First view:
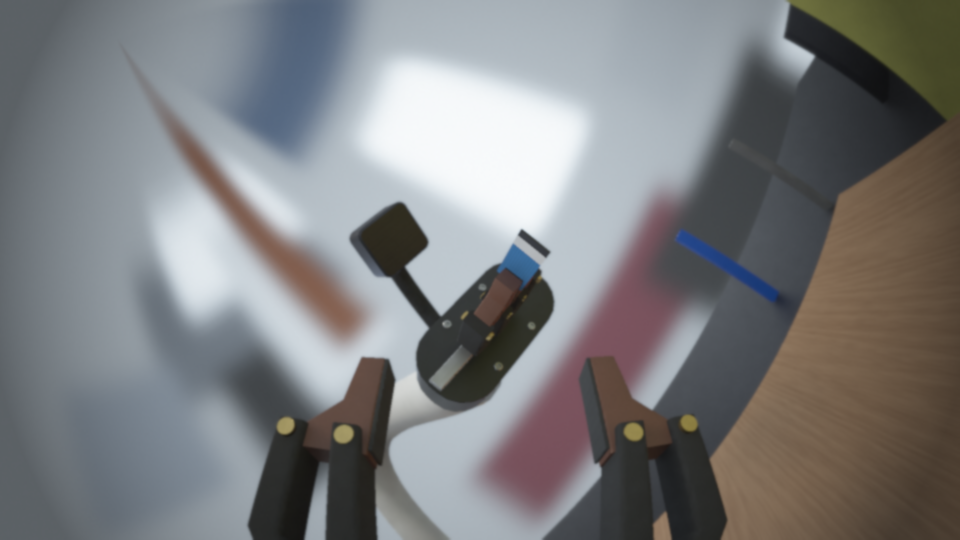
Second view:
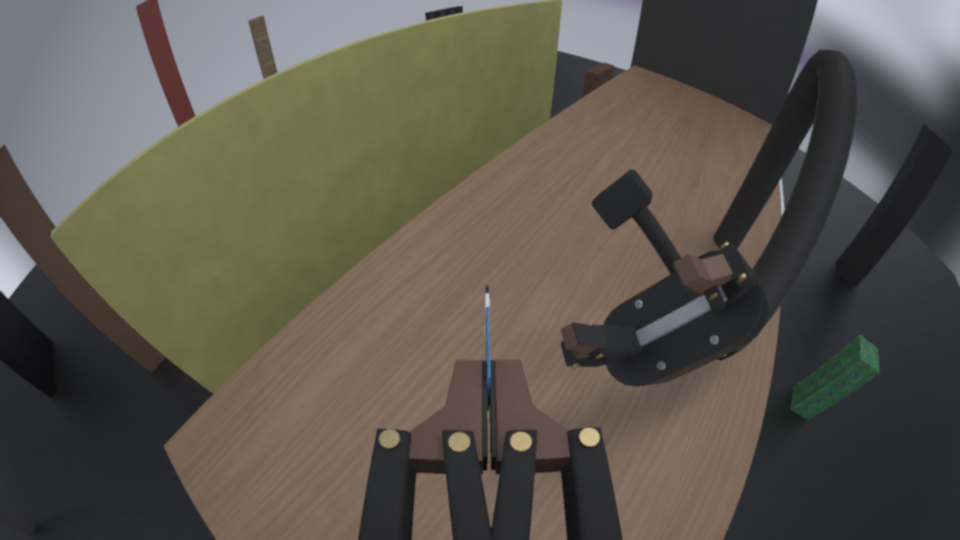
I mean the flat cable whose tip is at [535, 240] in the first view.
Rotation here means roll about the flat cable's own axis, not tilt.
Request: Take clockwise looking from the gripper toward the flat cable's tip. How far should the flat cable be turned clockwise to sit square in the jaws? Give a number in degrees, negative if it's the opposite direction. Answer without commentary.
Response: -1
